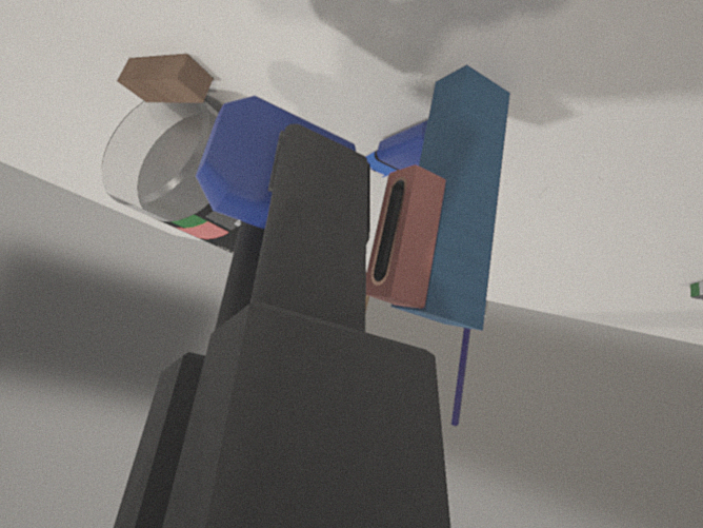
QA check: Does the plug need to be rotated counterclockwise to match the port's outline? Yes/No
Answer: No
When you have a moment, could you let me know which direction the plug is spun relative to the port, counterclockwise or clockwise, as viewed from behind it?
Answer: Counterclockwise
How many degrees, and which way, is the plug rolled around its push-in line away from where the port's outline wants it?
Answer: 22° counterclockwise.
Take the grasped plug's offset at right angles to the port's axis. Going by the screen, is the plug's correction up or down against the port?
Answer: The correction is down on the screen.
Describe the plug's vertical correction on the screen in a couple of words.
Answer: Move it down
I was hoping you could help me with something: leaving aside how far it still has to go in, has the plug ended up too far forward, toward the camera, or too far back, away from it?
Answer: back
